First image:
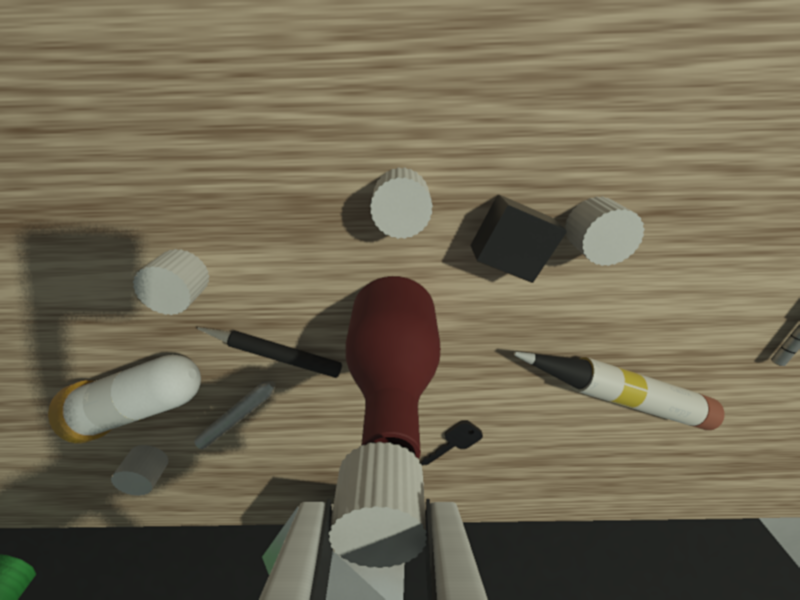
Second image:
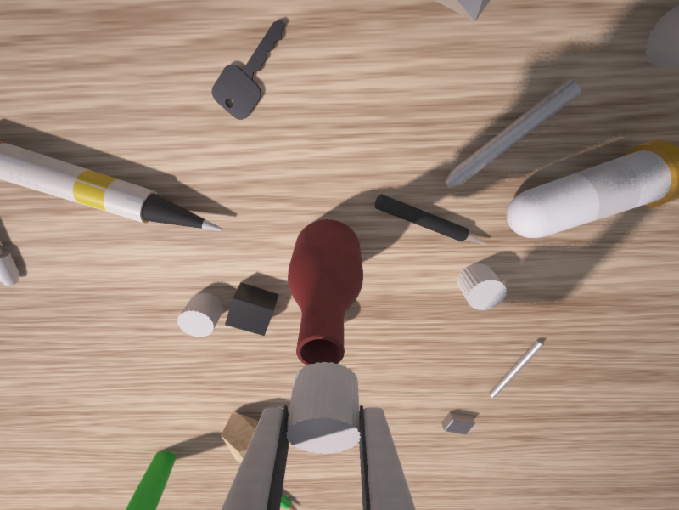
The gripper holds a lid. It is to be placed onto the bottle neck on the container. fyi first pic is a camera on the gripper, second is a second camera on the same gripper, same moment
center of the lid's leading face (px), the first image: (380, 472)
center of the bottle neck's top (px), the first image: (390, 453)
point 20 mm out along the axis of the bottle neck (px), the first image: (389, 517)
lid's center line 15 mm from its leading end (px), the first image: (378, 523)
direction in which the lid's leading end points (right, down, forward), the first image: [-0.01, -0.44, 0.90]
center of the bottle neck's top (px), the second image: (320, 353)
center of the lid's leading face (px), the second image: (326, 381)
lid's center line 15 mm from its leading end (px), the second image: (323, 424)
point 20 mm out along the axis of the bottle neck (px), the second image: (316, 401)
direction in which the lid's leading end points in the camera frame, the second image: [0.01, -0.56, 0.83]
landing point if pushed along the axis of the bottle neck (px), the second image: (326, 360)
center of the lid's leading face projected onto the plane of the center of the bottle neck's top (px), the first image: (382, 444)

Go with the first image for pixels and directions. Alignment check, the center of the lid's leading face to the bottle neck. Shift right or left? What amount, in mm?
right, 2.7 mm

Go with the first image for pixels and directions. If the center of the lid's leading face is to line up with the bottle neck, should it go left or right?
right

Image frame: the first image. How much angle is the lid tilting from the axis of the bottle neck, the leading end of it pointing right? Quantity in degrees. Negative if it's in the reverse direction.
-0.2

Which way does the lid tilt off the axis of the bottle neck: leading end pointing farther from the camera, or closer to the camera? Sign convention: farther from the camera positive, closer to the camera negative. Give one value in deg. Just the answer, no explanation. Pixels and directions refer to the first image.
+4.0

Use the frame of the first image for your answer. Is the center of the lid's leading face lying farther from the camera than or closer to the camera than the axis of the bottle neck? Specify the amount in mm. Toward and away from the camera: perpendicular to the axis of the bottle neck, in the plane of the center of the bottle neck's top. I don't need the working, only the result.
closer, 4.1 mm
